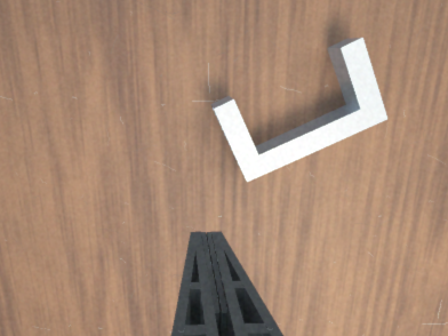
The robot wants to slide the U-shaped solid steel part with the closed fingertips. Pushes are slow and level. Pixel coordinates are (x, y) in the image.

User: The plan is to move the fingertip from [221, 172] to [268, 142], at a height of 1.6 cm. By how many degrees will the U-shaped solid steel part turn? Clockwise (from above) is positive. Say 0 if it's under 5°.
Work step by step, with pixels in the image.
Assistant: In the image, it goes mostly right.
The center of mass is at [300, 122].
The push's line passes through the center of mass.
Pushing right, through the center of mass, slides it with almost no turn.
Answer: 0
